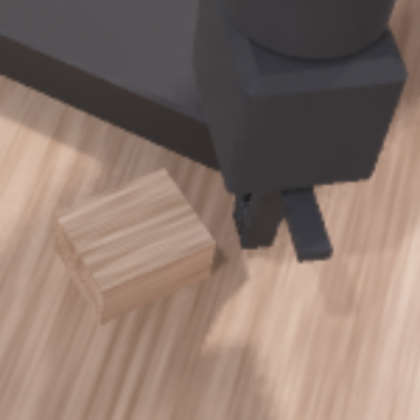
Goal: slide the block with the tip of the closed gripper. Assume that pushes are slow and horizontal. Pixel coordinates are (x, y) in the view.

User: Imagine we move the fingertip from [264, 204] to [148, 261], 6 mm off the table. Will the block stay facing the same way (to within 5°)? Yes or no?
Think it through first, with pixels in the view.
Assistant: In the view, it goes mostly left.
The center of mass is at [132, 245]. Projected to the push's height, it's at [132, 254].
The push's line passes below the center of mass.
Pushing left, below the center of mass, turns it clockwise.
Answer: No
